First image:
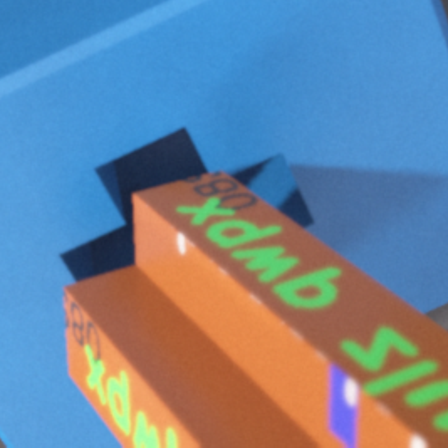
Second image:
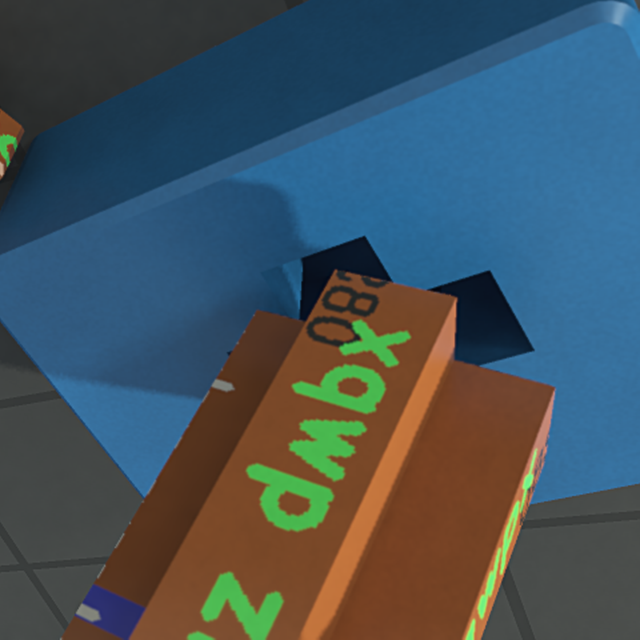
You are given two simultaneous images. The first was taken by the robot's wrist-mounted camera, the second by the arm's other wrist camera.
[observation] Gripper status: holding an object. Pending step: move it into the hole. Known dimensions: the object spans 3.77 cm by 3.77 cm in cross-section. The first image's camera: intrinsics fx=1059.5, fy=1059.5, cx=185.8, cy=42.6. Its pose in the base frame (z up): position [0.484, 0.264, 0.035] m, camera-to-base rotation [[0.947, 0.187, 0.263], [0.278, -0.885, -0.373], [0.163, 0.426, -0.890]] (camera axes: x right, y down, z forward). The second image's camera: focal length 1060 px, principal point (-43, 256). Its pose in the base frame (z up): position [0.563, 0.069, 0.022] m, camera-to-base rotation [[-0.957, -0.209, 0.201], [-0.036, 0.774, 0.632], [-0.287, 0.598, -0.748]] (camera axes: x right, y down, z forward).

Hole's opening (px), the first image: (189, 238)
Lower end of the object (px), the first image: (177, 291)
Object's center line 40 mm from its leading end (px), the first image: (335, 443)
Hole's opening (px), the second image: (372, 351)
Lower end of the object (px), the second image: (397, 375)
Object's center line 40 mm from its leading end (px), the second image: (279, 622)
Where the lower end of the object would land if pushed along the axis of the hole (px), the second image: (396, 334)
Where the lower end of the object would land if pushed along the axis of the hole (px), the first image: (169, 257)

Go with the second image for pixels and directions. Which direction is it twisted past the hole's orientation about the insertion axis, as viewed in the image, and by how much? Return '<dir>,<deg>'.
clockwise,25

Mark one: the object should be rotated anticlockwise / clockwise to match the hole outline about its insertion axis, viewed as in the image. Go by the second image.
anticlockwise

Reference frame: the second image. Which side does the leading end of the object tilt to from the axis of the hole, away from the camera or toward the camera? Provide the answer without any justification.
Toward

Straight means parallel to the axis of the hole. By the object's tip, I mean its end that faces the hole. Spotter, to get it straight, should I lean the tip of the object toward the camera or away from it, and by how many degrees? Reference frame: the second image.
Away from the camera, 7°

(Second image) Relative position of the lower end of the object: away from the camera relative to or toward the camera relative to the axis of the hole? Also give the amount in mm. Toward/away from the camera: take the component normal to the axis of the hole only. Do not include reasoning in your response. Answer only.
Toward, 3 mm

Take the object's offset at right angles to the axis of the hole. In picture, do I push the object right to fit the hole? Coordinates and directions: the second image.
No

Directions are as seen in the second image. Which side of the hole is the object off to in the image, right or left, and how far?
Right, 3 mm

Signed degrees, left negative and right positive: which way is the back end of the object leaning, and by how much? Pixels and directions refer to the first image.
+21°

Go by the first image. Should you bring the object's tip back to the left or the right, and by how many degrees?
The right, 21°

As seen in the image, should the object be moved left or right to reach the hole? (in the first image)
Right

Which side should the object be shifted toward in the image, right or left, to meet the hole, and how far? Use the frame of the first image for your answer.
Right, 4 mm
